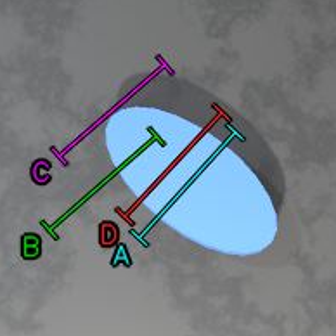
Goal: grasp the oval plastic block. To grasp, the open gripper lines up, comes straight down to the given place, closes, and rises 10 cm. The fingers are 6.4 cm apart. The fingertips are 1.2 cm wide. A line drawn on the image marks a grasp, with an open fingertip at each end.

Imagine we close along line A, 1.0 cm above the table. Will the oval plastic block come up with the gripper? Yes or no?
Yes
